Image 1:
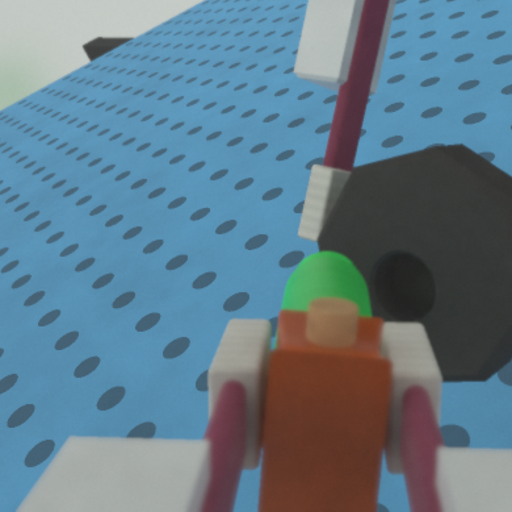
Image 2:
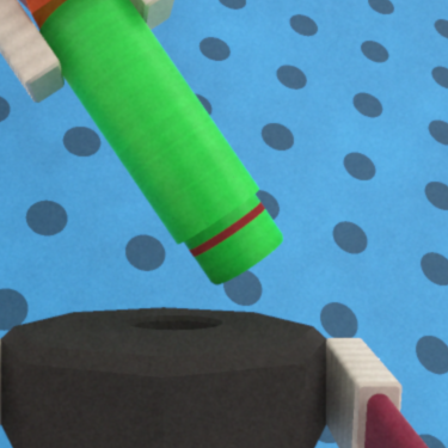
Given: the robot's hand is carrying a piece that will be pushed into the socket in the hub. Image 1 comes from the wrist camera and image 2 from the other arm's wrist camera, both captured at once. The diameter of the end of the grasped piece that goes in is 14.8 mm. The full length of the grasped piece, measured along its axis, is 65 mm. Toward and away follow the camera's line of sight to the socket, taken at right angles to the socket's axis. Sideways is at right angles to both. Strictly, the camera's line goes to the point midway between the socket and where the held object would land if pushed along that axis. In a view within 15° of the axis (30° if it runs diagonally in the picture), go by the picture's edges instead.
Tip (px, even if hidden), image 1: [326, 283]
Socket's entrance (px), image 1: [402, 288]
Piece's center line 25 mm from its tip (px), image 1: [325, 325]
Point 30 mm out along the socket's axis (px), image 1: [322, 323]
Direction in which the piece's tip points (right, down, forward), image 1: [0.03, -0.18, 0.98]
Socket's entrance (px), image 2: [173, 322]
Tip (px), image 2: [248, 261]
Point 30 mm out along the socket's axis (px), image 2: [173, 146]
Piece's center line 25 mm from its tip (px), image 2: [166, 141]
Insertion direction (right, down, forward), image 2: [0.00, 1.00, 0.00]
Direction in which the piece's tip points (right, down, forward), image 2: [0.57, 0.82, 0.02]
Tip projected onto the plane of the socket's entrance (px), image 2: [248, 321]
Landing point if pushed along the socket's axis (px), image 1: [352, 274]

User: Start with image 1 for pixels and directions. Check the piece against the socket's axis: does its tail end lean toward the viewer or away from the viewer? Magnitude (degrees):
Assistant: Toward, 30°

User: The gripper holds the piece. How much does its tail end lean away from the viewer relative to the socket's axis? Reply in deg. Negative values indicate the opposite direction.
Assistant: -30

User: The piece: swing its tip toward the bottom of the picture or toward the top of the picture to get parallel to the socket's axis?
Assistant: Down

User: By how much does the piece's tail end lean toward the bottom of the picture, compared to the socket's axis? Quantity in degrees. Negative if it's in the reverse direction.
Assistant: 17

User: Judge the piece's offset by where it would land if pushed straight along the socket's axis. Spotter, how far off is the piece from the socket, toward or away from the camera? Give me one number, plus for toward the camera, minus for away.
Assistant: -10.9 mm

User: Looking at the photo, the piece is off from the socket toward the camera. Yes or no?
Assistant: No

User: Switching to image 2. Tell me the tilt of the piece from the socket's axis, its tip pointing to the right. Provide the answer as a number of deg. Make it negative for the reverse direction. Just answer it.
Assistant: 34

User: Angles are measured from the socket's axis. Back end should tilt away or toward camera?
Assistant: away
